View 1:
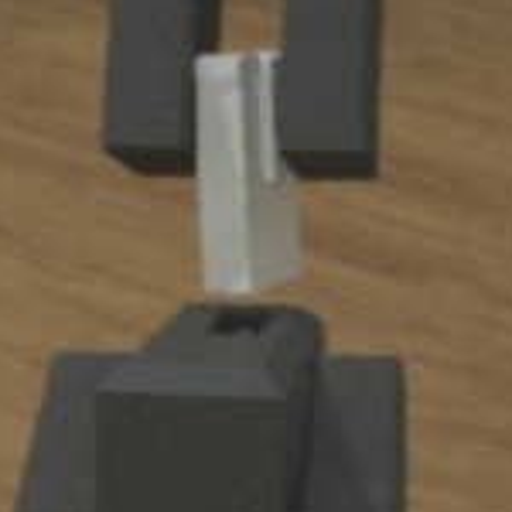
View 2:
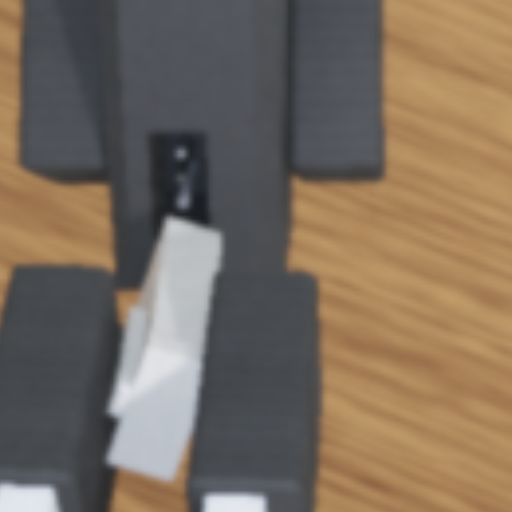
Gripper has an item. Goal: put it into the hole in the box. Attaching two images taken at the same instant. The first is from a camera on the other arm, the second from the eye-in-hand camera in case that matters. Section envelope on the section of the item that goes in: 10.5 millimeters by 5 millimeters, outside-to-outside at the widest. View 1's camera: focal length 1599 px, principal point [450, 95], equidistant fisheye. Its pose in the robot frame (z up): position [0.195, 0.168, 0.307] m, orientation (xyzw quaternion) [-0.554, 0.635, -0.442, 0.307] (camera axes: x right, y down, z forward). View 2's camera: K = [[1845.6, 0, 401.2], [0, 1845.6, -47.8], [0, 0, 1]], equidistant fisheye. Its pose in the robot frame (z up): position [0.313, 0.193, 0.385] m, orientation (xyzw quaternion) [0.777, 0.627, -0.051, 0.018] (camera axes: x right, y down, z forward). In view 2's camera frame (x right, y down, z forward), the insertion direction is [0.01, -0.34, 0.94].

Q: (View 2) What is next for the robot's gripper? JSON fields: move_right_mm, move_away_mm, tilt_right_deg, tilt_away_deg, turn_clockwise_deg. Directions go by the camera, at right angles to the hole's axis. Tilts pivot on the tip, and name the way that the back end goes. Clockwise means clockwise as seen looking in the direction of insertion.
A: {"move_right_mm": -1.8, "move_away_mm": -7.5, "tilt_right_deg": -3, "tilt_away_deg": 1, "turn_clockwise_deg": -20}

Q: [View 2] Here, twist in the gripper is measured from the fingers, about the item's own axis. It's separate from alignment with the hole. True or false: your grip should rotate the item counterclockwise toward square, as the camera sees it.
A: True

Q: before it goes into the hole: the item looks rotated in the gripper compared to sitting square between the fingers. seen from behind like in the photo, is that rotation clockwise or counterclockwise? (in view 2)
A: clockwise

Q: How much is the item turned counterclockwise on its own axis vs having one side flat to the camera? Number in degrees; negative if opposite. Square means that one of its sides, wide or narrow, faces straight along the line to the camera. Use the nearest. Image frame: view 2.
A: -11

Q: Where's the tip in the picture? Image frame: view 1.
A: [253, 286]

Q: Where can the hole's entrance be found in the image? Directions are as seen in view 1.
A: [239, 323]

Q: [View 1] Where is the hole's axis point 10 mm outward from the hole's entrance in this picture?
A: [239, 218]

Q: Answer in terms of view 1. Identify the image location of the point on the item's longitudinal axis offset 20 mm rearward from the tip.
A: [242, 84]

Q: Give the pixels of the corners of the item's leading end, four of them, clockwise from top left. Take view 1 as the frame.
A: [205, 295], [256, 277], [299, 279], [251, 296]

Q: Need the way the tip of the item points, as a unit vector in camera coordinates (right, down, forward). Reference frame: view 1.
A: [0.04, 1.00, 0.04]

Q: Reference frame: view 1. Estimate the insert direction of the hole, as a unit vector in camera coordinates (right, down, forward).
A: [-0.02, 1.00, 0.05]

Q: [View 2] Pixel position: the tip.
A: [177, 272]

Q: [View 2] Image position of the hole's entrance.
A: [179, 185]

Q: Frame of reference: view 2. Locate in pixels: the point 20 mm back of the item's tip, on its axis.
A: [162, 394]

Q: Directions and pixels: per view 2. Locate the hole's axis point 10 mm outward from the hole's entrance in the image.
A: [165, 239]

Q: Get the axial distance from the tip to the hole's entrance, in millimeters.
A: 2 mm

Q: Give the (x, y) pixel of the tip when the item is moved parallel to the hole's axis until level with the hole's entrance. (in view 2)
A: [180, 260]

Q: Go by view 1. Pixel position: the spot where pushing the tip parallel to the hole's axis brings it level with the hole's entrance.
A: [253, 308]

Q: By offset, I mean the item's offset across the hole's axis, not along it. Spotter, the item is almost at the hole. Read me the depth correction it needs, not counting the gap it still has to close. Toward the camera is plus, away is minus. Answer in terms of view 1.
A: +8 mm
